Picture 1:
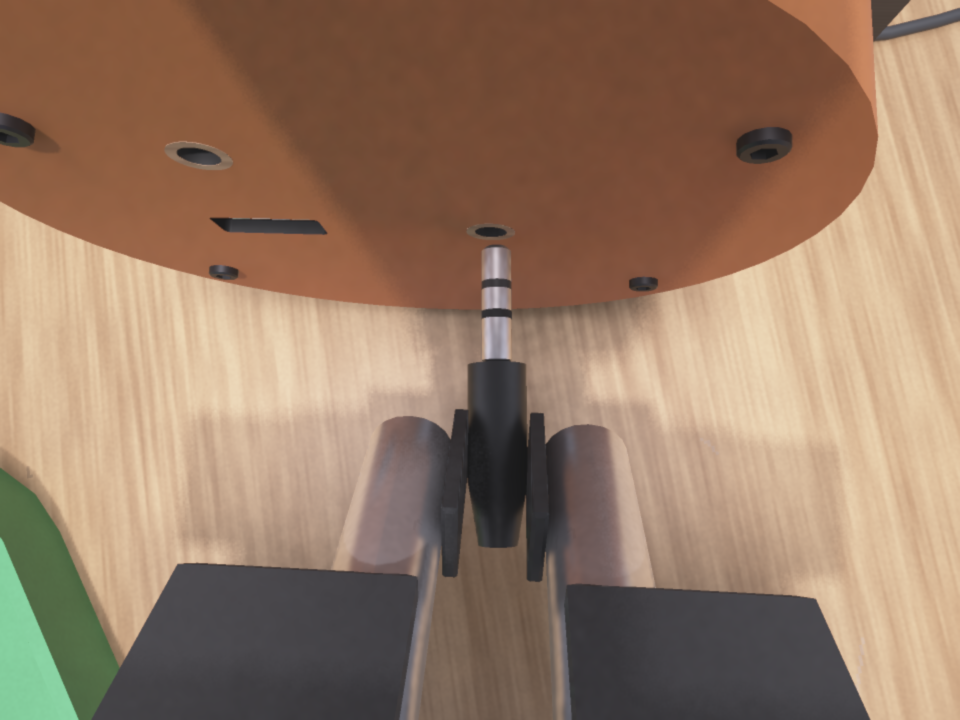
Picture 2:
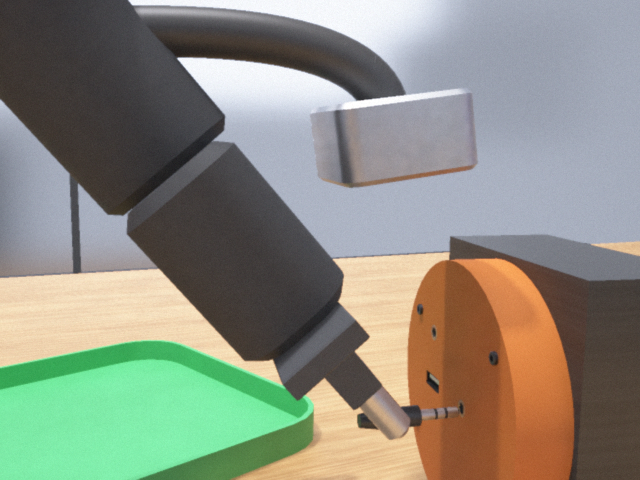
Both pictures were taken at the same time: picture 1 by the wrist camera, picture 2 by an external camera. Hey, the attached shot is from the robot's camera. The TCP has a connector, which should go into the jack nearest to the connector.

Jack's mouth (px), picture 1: (490, 231)
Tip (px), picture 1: (496, 247)
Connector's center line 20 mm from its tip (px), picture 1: (497, 417)
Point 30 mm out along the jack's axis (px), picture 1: (481, 492)
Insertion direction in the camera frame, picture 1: [0.03, -0.99, 0.14]
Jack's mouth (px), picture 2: (461, 408)
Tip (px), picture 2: (457, 411)
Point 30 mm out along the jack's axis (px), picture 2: (374, 414)
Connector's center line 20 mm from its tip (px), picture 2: (400, 417)
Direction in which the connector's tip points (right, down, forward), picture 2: [0.97, -0.02, 0.24]
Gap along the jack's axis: 1.6 mm
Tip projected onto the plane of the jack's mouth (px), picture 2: (462, 411)
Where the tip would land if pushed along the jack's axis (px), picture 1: (496, 234)
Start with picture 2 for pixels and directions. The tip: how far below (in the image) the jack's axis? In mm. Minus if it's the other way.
1.0
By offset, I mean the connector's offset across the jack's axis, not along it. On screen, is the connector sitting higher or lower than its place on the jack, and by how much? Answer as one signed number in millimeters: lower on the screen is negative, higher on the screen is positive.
-1.0 mm
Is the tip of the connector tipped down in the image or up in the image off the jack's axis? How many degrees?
1 degree up
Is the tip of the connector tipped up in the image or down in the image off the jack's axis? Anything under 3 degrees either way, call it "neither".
neither
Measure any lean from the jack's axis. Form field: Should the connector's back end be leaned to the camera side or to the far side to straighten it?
The back end should be leaned 2° to the far side.
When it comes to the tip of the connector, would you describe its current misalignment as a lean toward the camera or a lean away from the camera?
Away
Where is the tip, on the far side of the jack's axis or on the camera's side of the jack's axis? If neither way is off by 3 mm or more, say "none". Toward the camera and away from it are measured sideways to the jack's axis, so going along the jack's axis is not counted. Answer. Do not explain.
none
